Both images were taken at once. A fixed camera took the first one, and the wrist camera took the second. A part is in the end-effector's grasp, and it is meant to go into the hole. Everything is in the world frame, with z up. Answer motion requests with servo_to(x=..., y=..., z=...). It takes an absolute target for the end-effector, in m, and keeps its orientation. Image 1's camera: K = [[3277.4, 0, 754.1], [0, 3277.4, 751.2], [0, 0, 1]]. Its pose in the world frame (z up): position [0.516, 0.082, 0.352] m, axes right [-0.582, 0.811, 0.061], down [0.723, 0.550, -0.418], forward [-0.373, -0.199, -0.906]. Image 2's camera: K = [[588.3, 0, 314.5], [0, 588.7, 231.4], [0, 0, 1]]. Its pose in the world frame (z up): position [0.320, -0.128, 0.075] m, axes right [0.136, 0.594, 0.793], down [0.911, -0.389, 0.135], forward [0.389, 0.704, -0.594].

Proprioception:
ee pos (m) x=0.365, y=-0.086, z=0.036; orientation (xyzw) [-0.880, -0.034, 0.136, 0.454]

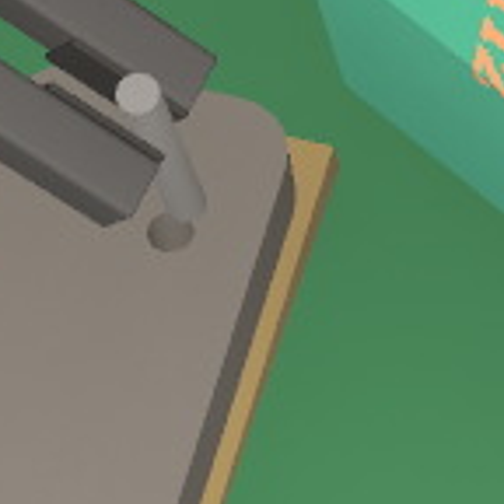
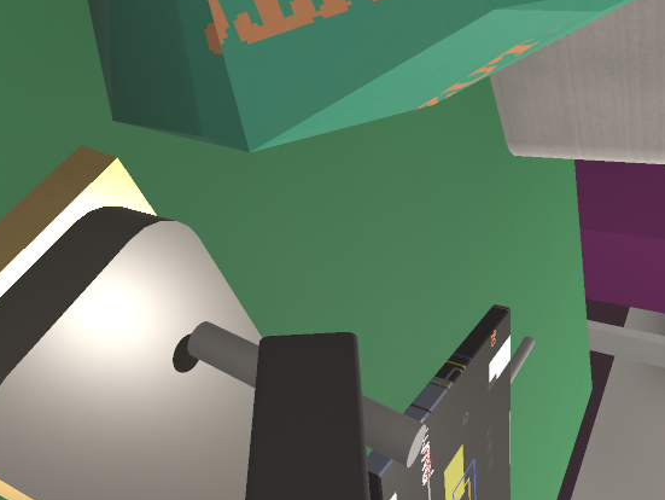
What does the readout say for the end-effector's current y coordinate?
-0.086

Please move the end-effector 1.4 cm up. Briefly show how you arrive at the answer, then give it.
Now at x=0.365, y=-0.086, z=0.036
Move by x=0.000, y=0.000, z=0.014
x: 0.365 + 0.000 = 0.365
y: -0.086 + 0.000 = -0.086
z: 0.036 + 0.014 = 0.050
Answer: servo_to(x=0.365, y=-0.086, z=0.050)
